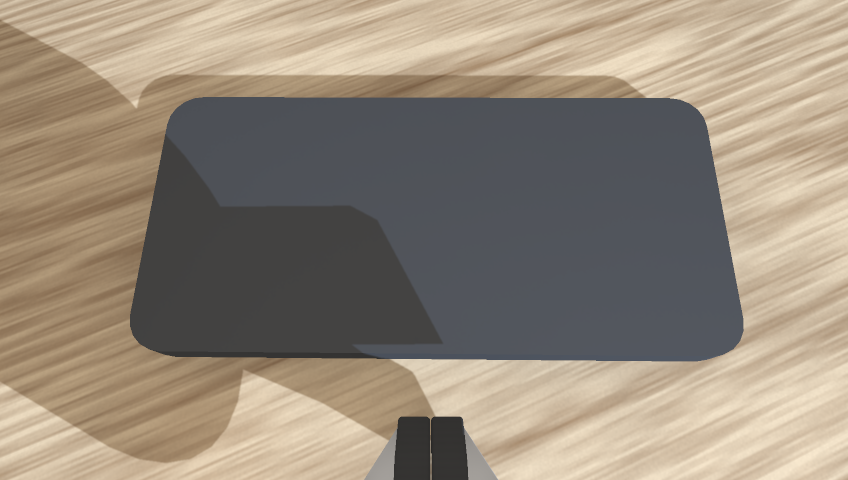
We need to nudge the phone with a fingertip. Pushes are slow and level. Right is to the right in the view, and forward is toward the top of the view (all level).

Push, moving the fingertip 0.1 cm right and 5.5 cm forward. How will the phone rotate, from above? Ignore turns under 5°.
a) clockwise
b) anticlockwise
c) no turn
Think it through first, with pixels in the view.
The push goes from (430, 434) to (432, 212).
In the view, it goes mostly up.
The center of mass is at (434, 221).
The push's line passes through the center of mass.
Pushing up, through the center of mass, slides it with almost no turn.
Answer: c
